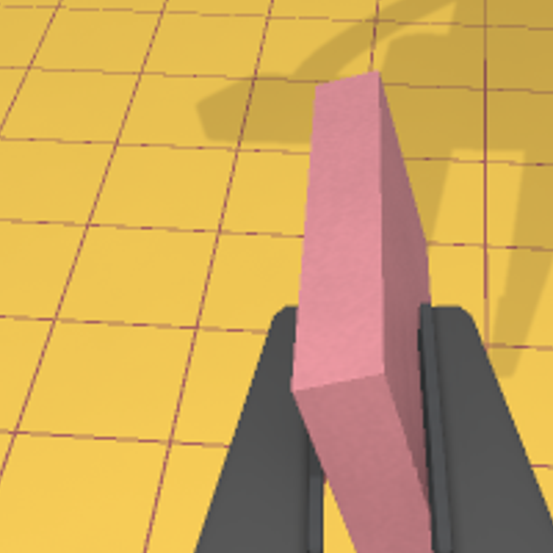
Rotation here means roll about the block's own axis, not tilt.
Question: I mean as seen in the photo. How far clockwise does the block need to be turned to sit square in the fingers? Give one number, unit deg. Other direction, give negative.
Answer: +15
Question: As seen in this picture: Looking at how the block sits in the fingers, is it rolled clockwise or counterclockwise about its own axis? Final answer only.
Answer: Counterclockwise
